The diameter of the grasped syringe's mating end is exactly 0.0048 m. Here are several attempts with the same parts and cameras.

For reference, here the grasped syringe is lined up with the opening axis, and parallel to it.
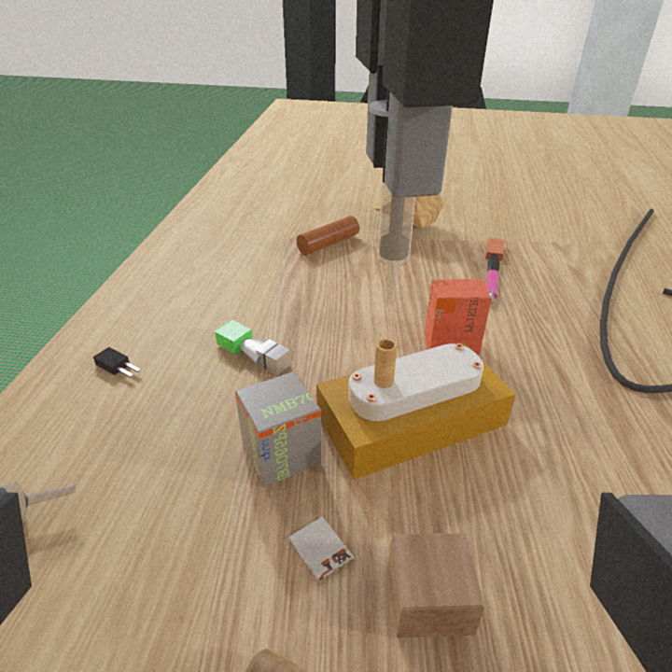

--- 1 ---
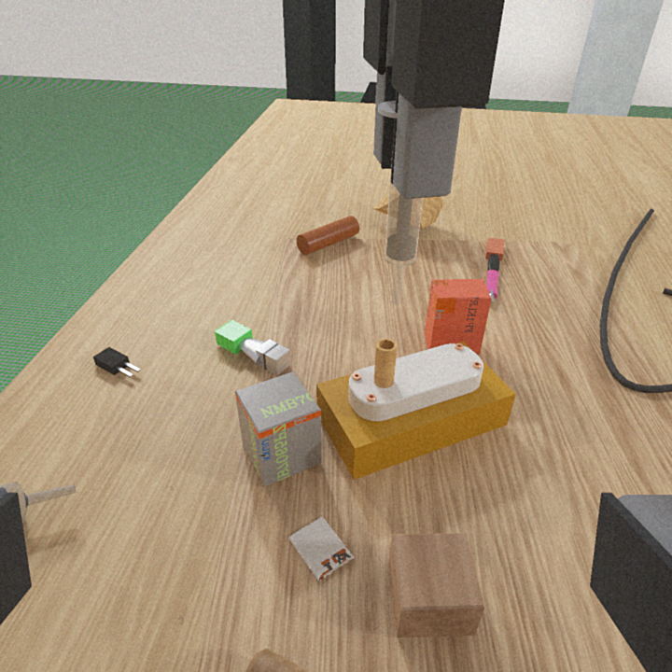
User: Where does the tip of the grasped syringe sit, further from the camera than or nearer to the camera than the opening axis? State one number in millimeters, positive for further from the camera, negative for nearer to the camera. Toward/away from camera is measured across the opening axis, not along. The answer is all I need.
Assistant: 1.0
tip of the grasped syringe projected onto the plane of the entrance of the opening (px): [392, 343]
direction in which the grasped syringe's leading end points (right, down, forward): [-0.01, 0.78, 0.62]
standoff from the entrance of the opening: 22.2 mm

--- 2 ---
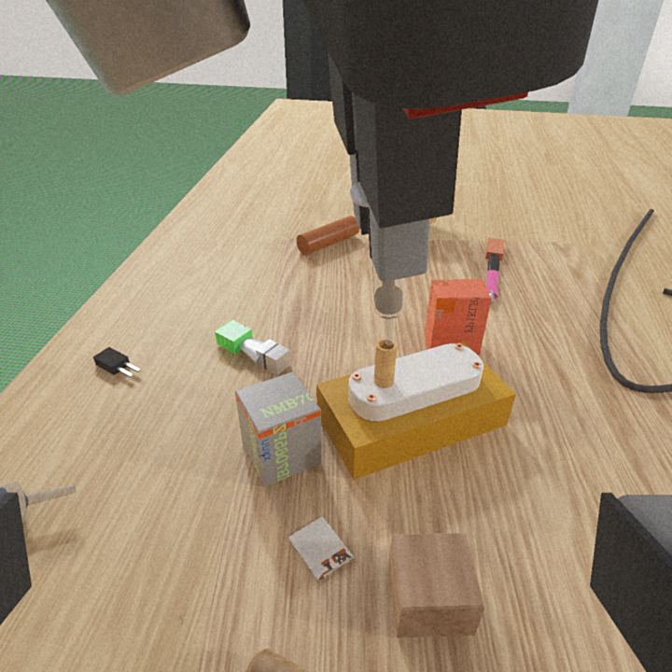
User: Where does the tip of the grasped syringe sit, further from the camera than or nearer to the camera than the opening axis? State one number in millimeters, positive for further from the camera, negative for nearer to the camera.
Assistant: -0.8
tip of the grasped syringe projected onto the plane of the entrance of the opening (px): [389, 346]
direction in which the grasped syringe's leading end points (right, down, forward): [0.08, 0.67, 0.74]
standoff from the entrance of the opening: 2.2 mm

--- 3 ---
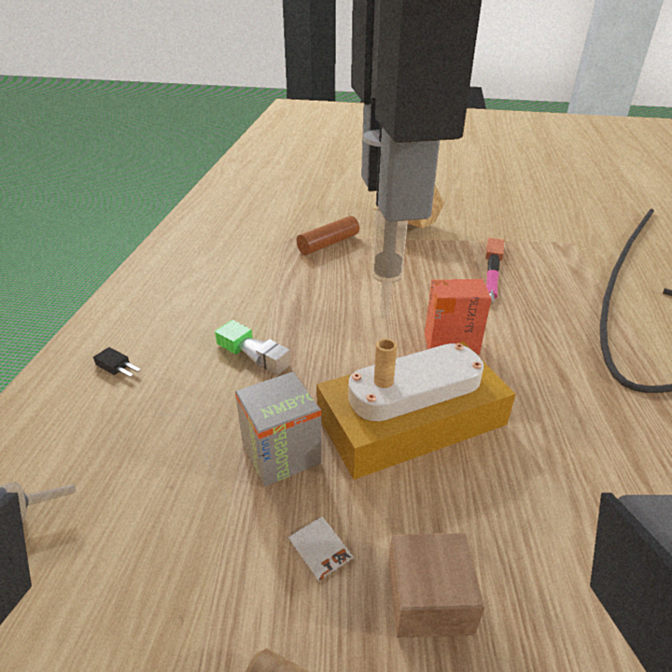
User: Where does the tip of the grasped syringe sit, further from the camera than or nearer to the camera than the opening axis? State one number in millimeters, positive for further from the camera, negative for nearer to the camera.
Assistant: 6.5
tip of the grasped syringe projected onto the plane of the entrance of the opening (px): [382, 335]
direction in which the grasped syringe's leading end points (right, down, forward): [-0.01, 0.79, 0.61]
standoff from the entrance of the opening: 10.6 mm

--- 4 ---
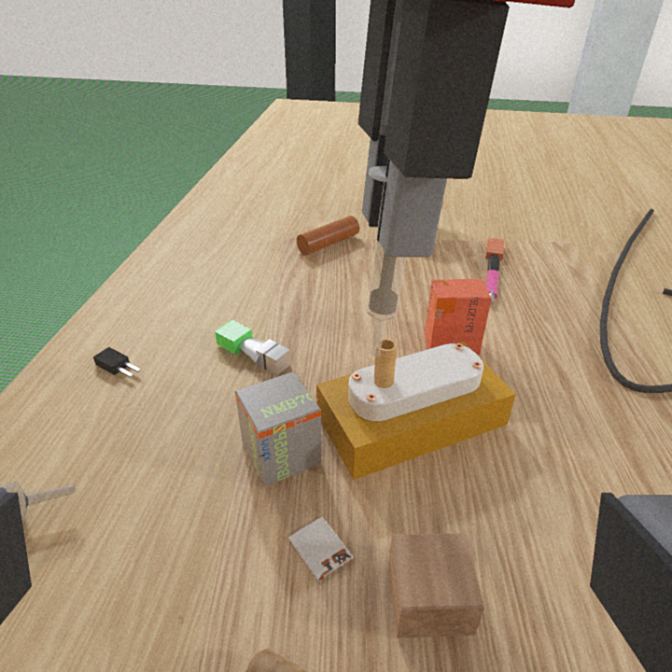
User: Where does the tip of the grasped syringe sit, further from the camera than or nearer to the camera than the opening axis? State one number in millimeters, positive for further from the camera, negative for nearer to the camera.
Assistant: -7.6
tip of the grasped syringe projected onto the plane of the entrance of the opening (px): [375, 354]
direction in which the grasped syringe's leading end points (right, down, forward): [-0.09, 0.84, 0.54]
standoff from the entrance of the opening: 0.4 mm

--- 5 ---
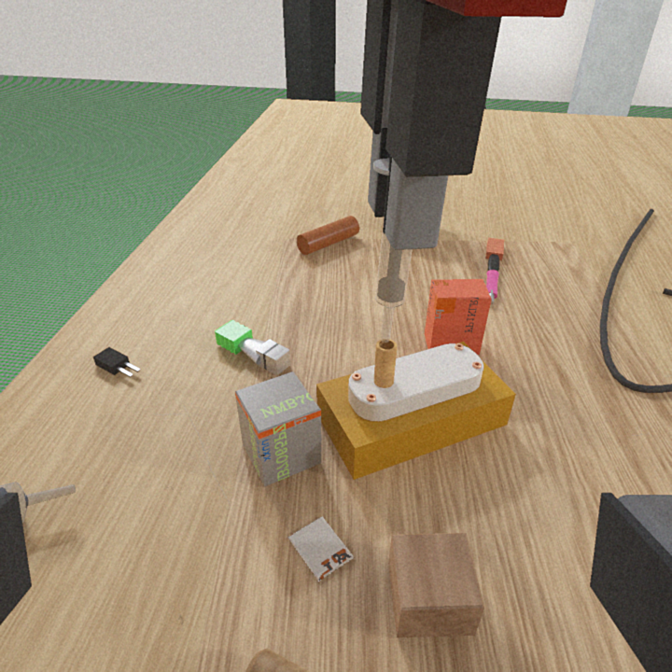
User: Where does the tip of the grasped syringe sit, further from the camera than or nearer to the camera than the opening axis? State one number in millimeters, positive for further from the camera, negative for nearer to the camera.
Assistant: 2.1
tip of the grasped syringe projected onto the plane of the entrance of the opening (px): [384, 341]
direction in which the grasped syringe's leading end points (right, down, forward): [-0.05, 0.81, 0.59]
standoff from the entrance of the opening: 1.0 mm

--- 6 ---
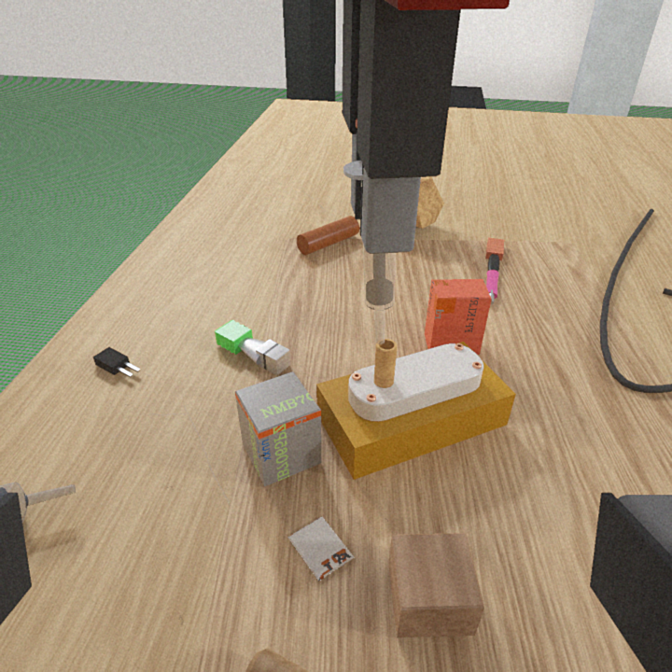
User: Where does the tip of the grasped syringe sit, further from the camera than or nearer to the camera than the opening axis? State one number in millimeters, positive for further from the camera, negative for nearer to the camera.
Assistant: -2.1
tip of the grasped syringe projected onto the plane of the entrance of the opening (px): [379, 347]
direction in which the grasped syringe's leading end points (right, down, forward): [0.05, 0.79, 0.62]
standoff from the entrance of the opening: 3.1 mm

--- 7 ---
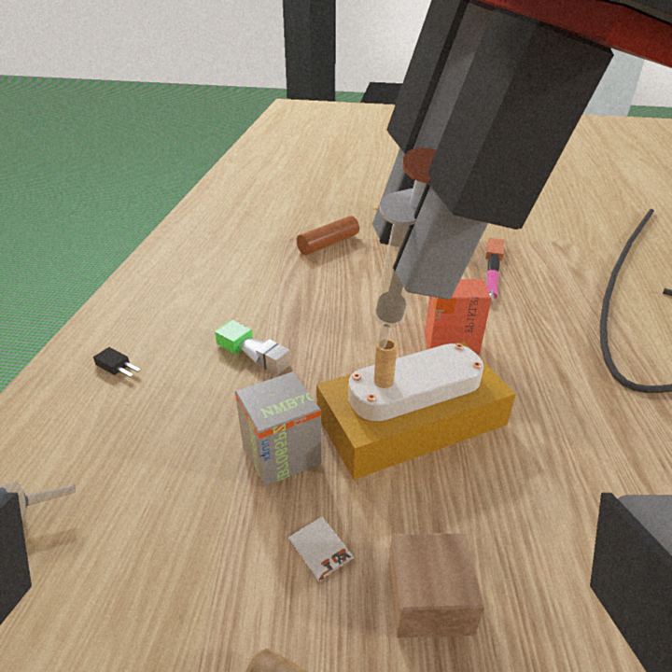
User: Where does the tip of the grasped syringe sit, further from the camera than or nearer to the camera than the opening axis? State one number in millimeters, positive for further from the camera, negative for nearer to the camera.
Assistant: -4.4
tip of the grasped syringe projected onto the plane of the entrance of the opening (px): [380, 350]
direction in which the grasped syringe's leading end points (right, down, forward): [-0.08, 0.58, 0.81]
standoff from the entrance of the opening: 3.1 mm
